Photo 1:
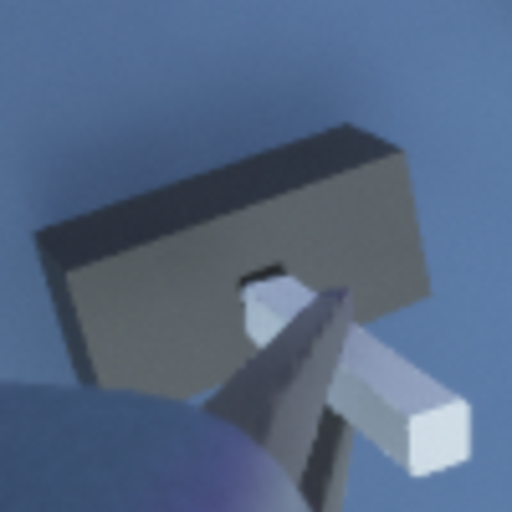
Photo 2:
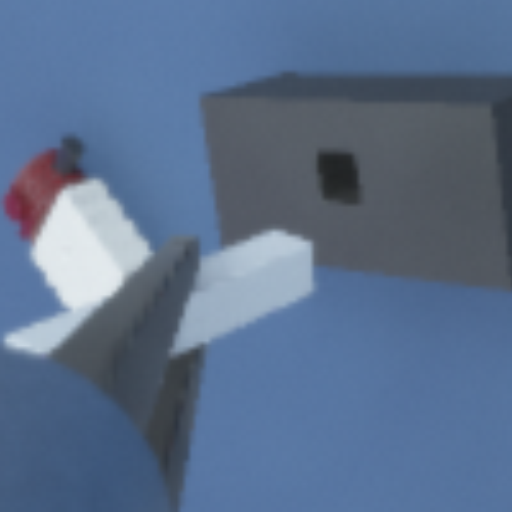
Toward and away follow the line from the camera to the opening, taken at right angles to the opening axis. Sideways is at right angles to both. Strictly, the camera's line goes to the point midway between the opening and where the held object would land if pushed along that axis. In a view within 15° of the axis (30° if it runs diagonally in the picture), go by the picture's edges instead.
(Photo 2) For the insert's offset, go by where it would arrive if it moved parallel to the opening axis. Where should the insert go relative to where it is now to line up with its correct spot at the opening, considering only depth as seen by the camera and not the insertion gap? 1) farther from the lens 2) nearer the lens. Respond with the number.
1
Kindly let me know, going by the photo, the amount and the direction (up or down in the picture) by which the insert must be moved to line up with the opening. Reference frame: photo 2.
Up, 10.3 mm
